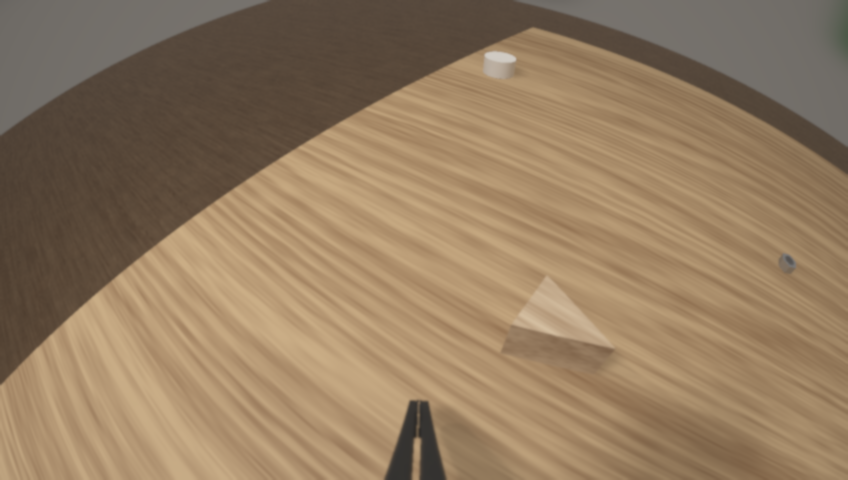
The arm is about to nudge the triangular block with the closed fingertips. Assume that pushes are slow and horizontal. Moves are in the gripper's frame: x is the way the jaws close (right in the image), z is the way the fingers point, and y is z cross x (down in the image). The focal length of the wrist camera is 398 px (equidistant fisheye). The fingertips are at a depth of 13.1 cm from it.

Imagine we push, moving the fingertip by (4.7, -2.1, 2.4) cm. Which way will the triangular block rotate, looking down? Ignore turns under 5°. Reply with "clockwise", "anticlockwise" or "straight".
clockwise
